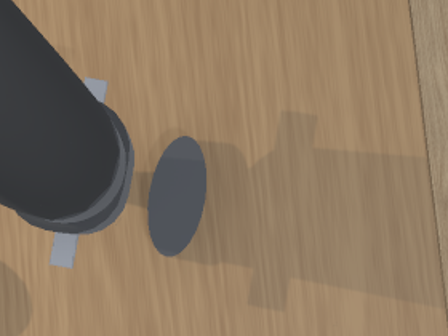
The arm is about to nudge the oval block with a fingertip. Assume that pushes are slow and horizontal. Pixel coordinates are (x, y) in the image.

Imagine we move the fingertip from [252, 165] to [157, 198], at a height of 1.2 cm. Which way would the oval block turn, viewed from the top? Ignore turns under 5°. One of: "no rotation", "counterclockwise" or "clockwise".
counterclockwise
